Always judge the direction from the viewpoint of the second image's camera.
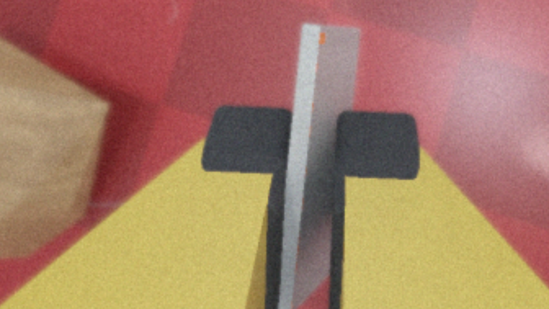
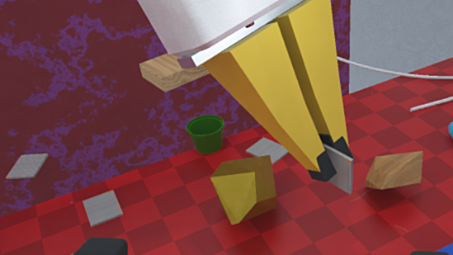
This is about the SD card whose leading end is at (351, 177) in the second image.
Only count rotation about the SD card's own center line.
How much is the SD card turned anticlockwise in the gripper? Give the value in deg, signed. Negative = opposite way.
-12
